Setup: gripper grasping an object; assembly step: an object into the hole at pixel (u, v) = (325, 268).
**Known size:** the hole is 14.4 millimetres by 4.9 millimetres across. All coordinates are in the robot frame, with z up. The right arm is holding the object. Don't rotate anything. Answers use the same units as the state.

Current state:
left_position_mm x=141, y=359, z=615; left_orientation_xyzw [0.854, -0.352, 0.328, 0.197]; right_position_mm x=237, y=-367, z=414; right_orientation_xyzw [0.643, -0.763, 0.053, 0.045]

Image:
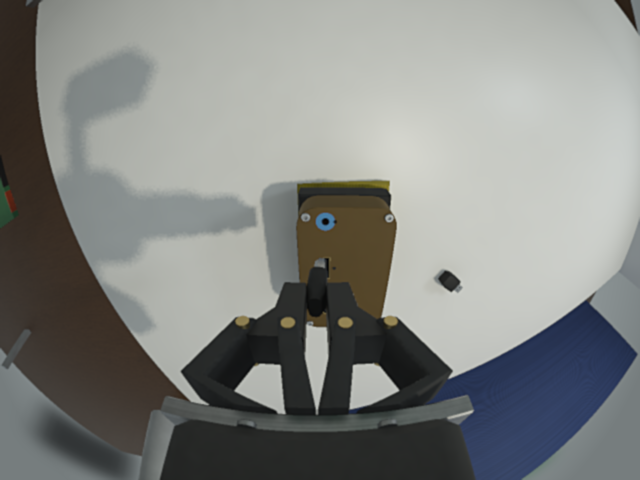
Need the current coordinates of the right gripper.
x=237, y=-367, z=414

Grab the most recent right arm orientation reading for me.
[0.643, -0.763, 0.053, 0.045]
